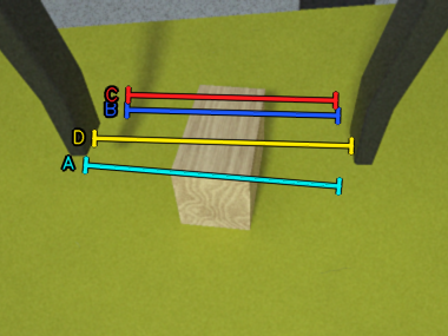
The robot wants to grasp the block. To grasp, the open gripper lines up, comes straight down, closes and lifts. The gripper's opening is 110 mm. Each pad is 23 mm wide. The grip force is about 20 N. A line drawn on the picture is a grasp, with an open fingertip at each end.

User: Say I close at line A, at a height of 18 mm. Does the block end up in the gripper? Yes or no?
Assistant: Yes
